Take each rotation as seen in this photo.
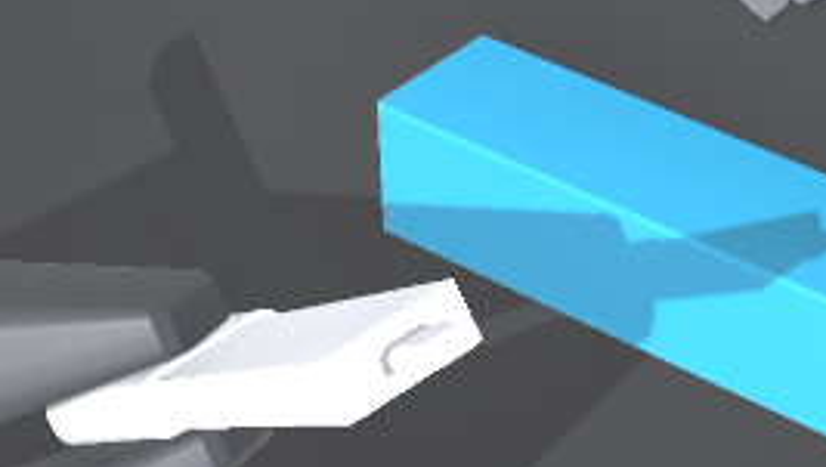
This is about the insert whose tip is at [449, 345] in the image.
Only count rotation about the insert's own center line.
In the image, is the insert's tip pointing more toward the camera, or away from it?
toward
